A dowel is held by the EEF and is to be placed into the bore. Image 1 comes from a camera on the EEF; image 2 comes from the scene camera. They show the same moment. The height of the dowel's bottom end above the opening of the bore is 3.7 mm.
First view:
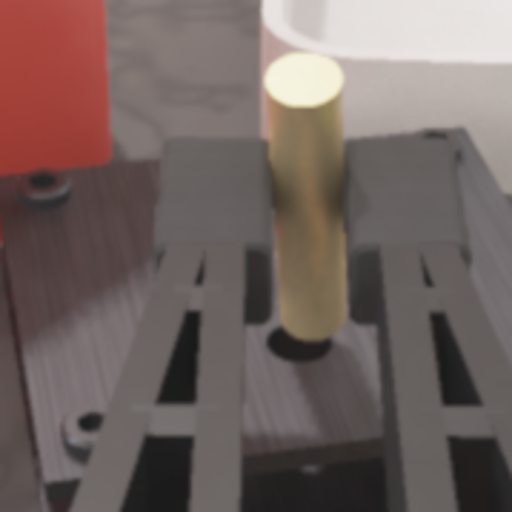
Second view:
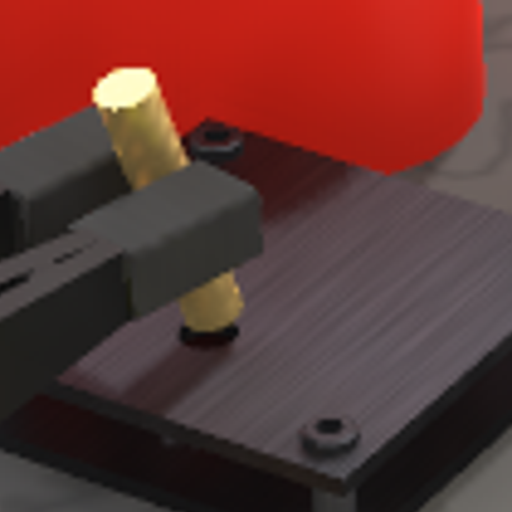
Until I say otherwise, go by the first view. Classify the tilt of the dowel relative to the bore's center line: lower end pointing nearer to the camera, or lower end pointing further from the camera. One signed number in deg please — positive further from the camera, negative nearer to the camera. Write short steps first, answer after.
Lower end at (313, 314)
30 mm back along its center line: (305, 112)
If it were straight, that would be at (319, 64)
The difference has a component of 39.8 px nearer to the camera
At about 5.2 px/mm, that's 39.8 / 5.2 = 7.7 mm
Its back end leans asin(7.7 / 30) = 15° that way, so its lower end points further from the camera
Final answer: 15
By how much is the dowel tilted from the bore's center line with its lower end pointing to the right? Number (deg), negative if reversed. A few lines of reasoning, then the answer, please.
Lower end at (313, 314)
30 mm back along its center line: (305, 112)
If it were straight, that would be at (319, 64)
The difference has a component of 12.7 px to the left
At about 10.58 px/mm, that's 12.7 / 10.58 = 1.2 mm
Its back end leans asin(1.2 / 30) = 2° that way, so its lower end points to the right
Final answer: 2
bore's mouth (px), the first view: (299, 342)
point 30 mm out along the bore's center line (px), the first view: (303, 97)
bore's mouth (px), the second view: (208, 333)
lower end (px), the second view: (213, 310)
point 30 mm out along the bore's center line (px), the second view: (190, 112)
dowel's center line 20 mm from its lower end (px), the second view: (162, 183)
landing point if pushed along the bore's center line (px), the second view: (216, 337)
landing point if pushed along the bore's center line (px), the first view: (312, 342)
